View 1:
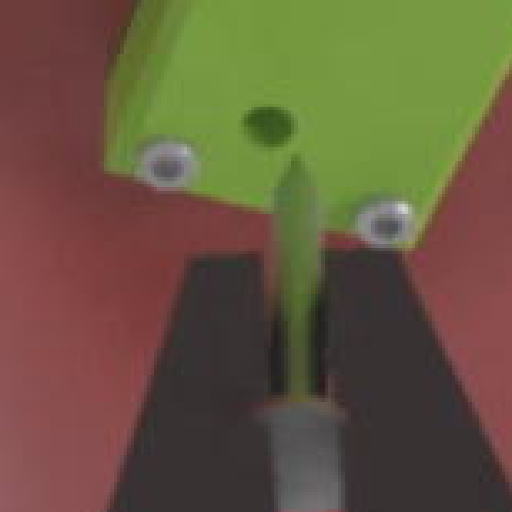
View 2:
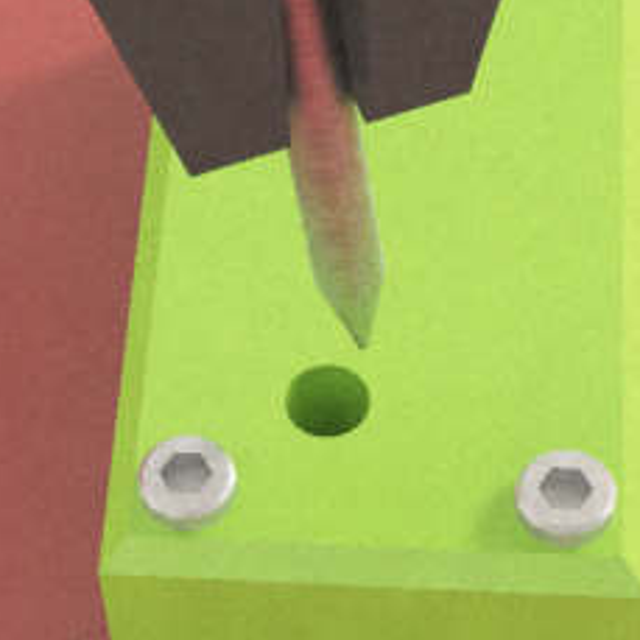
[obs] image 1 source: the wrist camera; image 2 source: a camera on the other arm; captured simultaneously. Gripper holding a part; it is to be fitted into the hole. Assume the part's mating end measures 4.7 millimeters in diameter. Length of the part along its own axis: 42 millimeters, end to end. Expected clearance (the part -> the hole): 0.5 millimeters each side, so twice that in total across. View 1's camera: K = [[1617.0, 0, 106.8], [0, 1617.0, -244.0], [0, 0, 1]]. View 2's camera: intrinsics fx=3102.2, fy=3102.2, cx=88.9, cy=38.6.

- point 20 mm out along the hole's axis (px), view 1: [276, 272]
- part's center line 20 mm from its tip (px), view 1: [298, 280]
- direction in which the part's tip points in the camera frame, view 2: [0.19, 0.73, 0.66]
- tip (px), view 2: [363, 345]
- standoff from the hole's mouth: 4.9 mm
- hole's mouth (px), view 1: [267, 127]
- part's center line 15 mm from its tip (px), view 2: [331, 183]
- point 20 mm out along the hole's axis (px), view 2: [313, 223]
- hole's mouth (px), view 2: [327, 400]
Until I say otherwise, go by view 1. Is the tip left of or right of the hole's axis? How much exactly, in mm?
2.8 mm right
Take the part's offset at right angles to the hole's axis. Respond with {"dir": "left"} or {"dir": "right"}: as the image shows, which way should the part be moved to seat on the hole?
{"dir": "left"}
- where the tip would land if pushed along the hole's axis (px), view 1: [294, 125]
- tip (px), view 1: [297, 157]
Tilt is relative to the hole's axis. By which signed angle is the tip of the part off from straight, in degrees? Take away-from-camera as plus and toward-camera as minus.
+9.8°
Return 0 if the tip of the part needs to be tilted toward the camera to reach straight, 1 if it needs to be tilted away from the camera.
0
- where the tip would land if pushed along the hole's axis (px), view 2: [365, 386]
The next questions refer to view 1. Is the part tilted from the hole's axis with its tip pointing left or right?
right
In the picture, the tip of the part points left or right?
right
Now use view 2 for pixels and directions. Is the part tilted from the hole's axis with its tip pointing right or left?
right
